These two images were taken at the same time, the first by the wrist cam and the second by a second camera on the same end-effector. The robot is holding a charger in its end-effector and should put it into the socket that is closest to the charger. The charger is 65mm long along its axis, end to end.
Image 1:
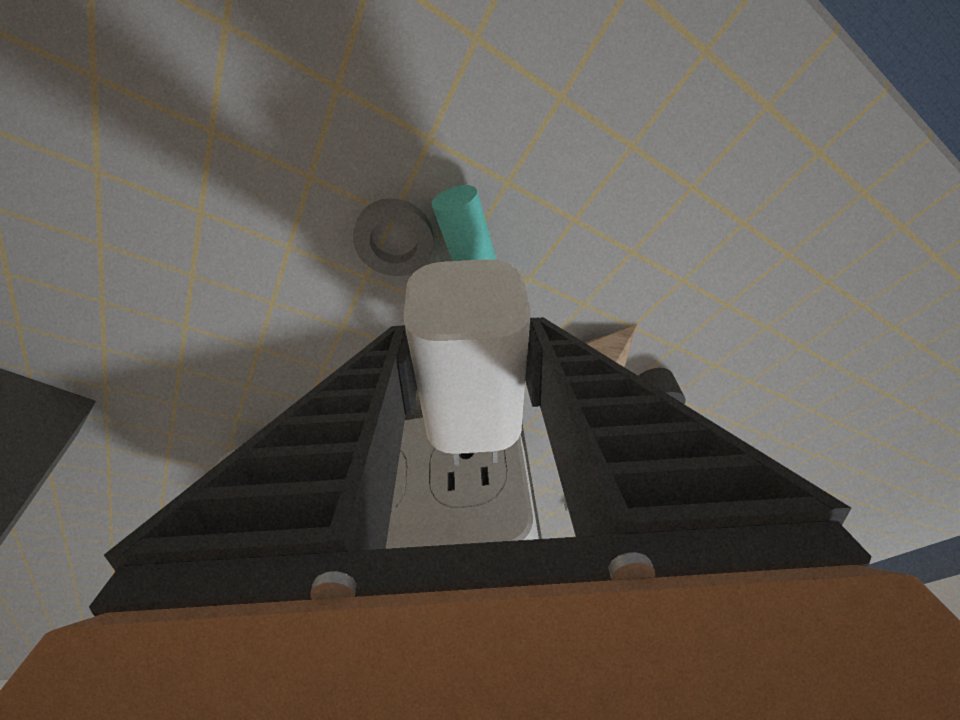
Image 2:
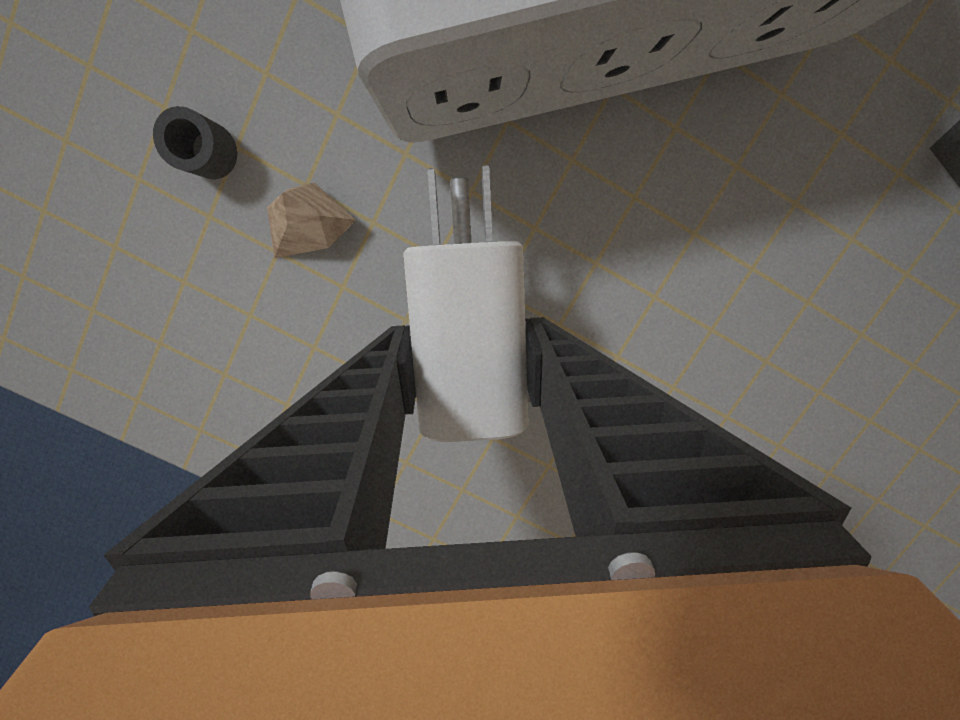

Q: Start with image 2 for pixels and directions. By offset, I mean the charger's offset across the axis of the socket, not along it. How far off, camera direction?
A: 1.4 mm too close to the camera.
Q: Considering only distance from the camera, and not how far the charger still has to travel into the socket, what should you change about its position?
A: Move it farther from the camera
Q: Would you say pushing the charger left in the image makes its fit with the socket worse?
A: Yes
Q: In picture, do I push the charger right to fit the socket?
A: Yes
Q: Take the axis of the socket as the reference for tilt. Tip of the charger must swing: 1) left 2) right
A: 1
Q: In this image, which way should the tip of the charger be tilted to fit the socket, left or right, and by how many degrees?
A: Left, 9 degrees
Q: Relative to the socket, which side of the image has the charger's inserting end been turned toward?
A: Right
